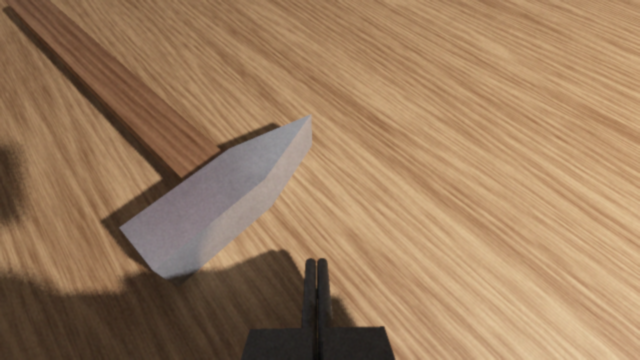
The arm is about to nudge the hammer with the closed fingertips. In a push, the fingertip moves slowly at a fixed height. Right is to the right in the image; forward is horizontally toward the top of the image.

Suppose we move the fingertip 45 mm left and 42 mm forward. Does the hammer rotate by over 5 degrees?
No

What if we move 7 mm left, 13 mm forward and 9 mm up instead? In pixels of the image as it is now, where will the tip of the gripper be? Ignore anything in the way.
(299, 246)

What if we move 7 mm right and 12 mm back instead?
(336, 319)

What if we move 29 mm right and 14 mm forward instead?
(387, 251)

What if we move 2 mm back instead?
(316, 290)

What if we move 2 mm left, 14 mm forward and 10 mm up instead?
(312, 242)
